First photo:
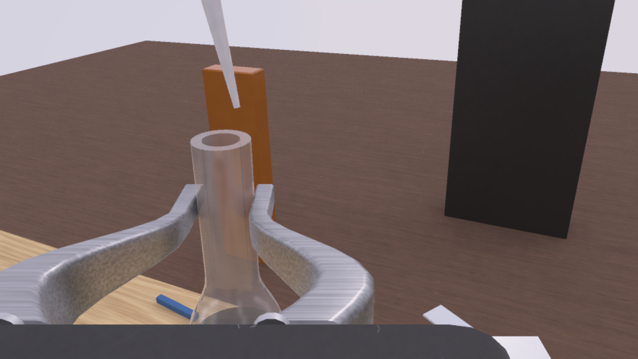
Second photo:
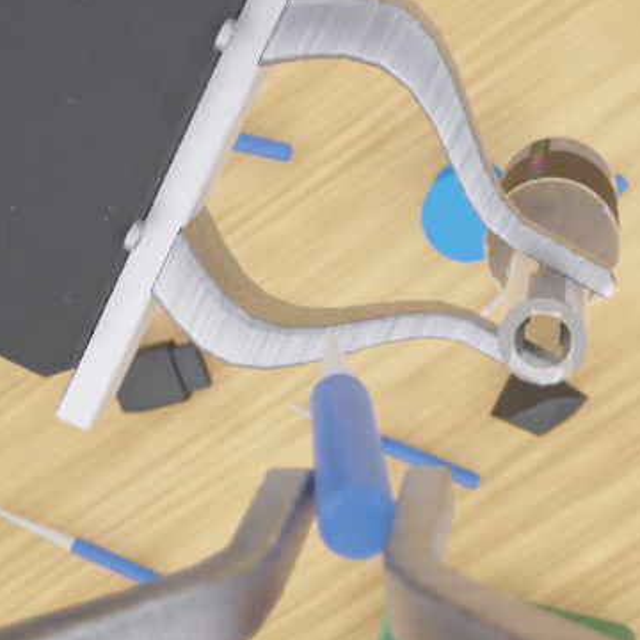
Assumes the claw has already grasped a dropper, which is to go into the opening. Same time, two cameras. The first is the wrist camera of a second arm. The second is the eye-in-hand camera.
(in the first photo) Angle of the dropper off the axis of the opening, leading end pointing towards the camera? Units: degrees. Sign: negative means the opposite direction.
+9.6
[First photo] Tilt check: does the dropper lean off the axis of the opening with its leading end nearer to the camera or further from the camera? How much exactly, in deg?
9.6° nearer
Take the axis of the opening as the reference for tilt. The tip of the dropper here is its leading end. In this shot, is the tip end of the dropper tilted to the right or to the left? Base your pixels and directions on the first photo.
It's tilted to the right.
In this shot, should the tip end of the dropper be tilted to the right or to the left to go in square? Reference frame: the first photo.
It should be tilted to the left.
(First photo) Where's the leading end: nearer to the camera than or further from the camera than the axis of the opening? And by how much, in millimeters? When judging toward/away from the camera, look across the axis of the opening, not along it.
30.1 mm nearer
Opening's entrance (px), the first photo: (220, 139)
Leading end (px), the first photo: (237, 107)
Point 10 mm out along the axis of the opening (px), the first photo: (217, 98)
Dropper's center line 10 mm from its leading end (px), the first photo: (222, 47)
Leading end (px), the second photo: (330, 334)
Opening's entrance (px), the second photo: (542, 341)
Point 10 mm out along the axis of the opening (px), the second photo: (540, 362)
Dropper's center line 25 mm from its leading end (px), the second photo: (336, 376)
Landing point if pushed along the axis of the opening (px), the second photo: (349, 301)
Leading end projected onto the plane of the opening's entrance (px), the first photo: (243, 194)
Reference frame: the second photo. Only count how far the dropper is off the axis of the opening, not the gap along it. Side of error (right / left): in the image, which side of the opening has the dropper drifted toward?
Left
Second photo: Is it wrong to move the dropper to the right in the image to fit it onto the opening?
No
